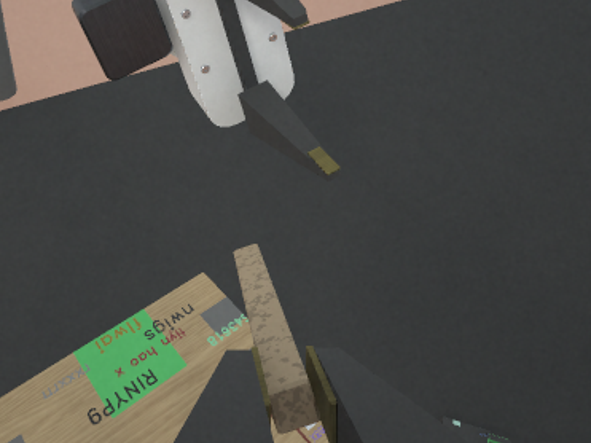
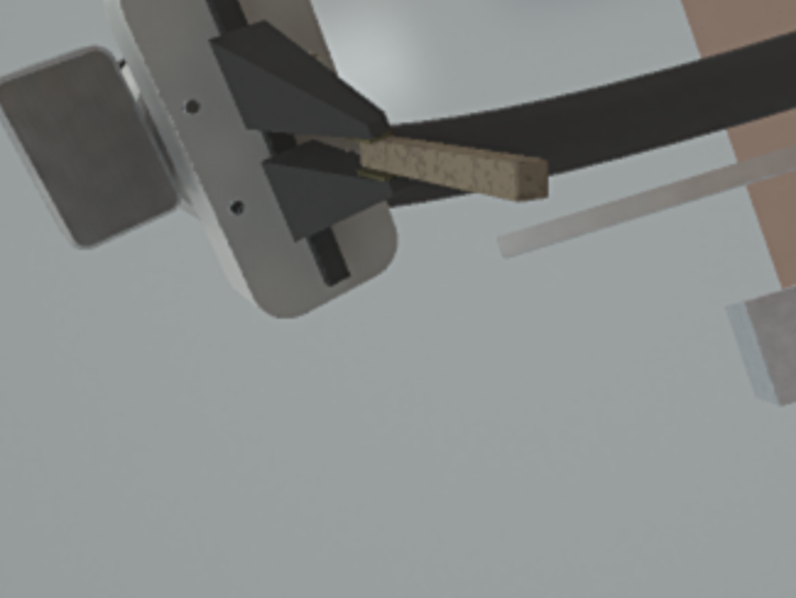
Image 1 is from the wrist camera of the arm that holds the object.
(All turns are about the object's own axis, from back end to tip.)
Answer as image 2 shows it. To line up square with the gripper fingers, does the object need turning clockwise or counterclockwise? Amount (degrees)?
Counterclockwise, 18 deg
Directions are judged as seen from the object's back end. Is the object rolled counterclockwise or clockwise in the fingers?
Counterclockwise
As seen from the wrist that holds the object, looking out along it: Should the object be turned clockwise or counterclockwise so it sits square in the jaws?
Clockwise
